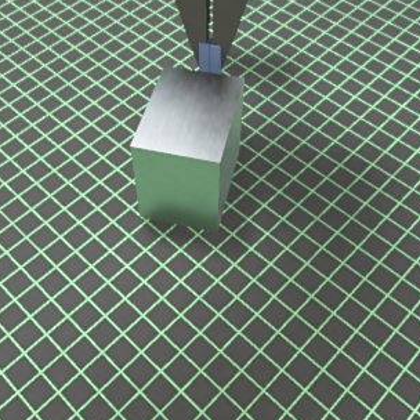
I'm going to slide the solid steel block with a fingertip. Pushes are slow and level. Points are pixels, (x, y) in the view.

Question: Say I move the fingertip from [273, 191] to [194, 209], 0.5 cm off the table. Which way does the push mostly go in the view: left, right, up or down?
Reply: left

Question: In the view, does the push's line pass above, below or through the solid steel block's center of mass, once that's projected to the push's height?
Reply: Below it

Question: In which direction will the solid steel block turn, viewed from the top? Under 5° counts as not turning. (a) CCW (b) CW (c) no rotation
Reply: b
